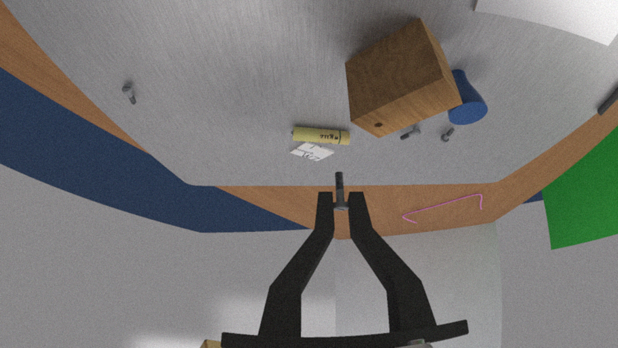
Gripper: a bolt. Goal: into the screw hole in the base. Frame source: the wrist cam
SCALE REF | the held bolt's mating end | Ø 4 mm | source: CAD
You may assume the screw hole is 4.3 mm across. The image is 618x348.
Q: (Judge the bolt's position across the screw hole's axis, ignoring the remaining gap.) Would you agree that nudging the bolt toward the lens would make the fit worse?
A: No
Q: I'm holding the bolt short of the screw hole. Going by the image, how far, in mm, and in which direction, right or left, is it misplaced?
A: 21 mm, left
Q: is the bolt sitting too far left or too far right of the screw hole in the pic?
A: too far left
